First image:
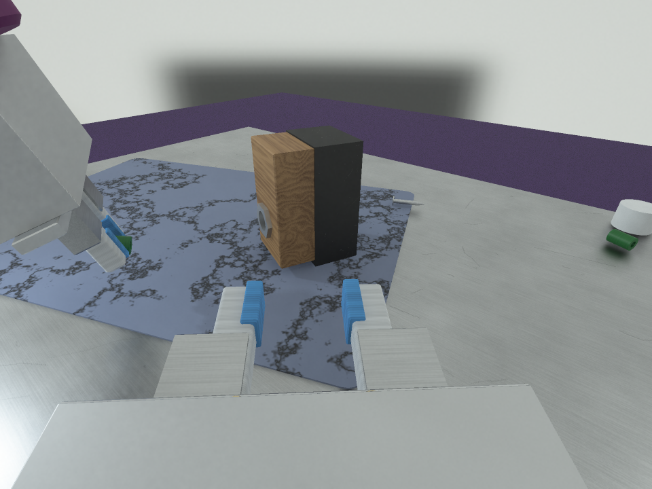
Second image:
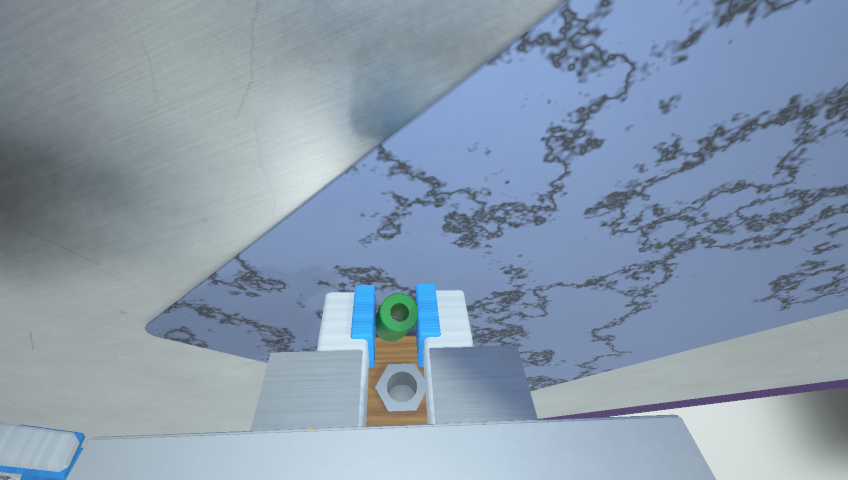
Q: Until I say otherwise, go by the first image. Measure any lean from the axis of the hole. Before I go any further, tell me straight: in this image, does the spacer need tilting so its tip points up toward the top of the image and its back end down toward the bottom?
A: Yes
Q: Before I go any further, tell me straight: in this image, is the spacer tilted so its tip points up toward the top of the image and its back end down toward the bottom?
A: No
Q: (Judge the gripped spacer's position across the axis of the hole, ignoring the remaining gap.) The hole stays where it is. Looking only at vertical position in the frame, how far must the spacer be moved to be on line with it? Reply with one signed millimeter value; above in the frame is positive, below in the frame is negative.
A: -1.8 mm
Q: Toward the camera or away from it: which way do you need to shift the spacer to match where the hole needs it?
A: Away
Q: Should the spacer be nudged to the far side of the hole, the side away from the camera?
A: Yes
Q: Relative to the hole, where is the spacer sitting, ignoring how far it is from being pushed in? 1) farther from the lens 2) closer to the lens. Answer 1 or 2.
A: 2
